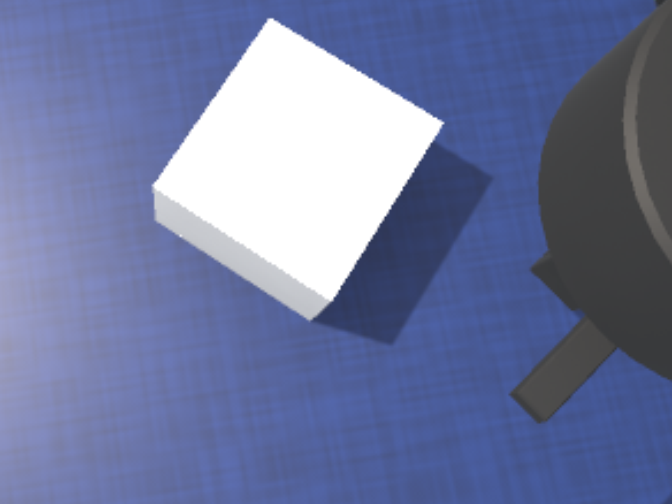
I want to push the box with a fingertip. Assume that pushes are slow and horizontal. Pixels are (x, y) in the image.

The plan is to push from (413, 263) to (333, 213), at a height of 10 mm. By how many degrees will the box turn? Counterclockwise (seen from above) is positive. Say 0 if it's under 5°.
0

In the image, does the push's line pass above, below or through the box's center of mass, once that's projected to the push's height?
Through it

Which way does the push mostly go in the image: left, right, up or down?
left
